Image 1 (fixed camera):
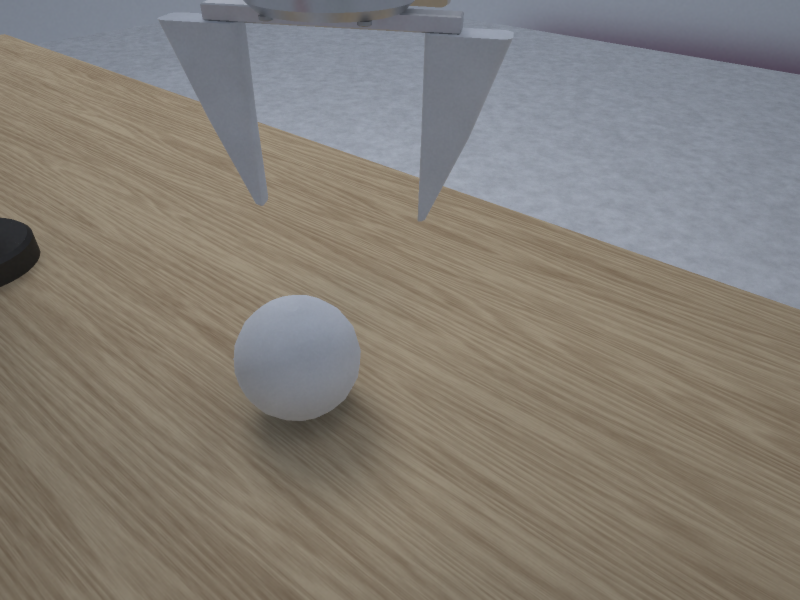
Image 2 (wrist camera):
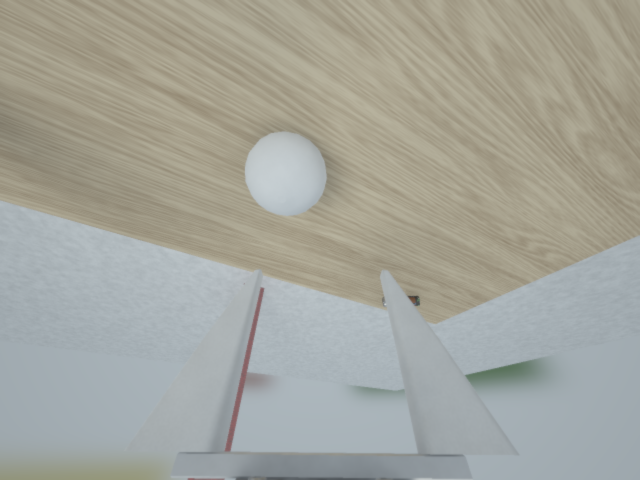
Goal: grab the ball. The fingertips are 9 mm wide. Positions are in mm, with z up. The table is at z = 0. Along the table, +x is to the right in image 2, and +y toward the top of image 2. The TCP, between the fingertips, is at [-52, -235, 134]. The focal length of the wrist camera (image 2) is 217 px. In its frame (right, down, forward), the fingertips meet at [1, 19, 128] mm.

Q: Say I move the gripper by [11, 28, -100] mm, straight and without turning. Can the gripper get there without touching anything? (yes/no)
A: no

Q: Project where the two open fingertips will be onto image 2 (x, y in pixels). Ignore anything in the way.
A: [292, 151] and [378, 151]

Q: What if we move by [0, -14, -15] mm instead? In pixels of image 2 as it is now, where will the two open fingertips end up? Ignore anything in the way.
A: [270, 267] and [372, 267]

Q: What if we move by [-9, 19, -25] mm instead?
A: [249, 220] and [364, 220]

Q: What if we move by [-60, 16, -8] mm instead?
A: [152, 244] and [276, 244]

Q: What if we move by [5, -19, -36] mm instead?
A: [282, 248] and [374, 248]

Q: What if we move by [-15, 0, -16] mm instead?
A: [243, 252] and [352, 252]

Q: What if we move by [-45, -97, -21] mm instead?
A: [240, 311] and [311, 312]

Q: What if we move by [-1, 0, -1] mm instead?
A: [260, 271] and [379, 271]

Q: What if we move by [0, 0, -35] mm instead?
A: [271, 230] and [371, 231]
